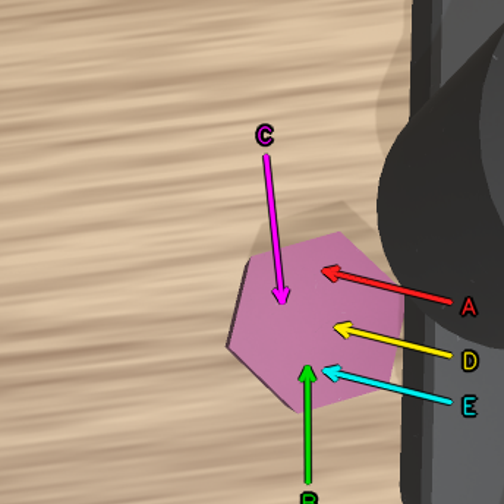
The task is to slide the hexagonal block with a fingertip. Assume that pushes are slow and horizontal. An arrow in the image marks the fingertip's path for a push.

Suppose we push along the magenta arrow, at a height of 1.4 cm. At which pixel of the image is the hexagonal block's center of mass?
[311, 322]

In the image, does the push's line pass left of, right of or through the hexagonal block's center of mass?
Left of it

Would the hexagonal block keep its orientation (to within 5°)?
No
